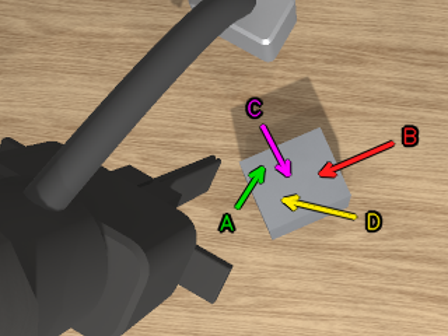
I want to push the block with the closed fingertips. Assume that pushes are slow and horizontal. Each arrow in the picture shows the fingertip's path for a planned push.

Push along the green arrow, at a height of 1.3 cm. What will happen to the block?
It slides, and turns clockwise by about 30° (seen from above).
